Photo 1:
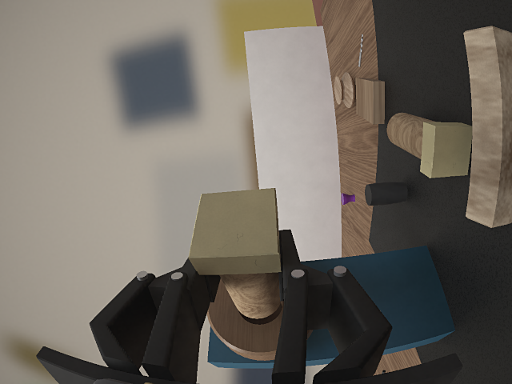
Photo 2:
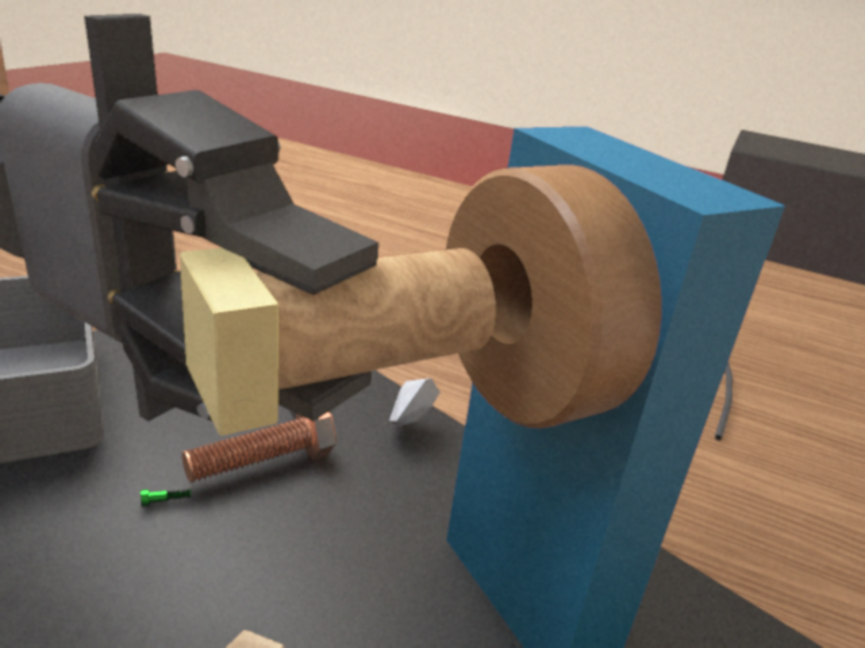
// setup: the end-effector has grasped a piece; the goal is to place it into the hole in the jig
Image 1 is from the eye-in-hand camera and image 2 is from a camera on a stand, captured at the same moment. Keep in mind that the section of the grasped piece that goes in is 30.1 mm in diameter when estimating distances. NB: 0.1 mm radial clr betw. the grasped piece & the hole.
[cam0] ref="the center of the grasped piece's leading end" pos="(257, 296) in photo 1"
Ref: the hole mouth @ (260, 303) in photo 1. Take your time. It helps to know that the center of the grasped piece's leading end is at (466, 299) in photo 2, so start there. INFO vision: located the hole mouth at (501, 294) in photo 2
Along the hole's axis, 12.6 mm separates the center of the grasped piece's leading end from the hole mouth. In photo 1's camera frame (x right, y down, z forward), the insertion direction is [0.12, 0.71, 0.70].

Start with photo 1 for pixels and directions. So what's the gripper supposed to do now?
It's lined up and straight, so guide it straight in.
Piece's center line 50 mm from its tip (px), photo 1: (245, 255)
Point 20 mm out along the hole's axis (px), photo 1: (256, 291)
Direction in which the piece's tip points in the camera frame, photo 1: [0.12, 0.71, 0.70]
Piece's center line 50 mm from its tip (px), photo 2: (303, 325)
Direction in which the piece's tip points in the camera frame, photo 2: [0.87, -0.15, 0.48]
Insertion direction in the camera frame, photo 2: [0.87, -0.15, 0.47]
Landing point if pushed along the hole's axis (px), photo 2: (501, 294)
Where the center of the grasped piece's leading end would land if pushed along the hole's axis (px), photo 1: (260, 303)
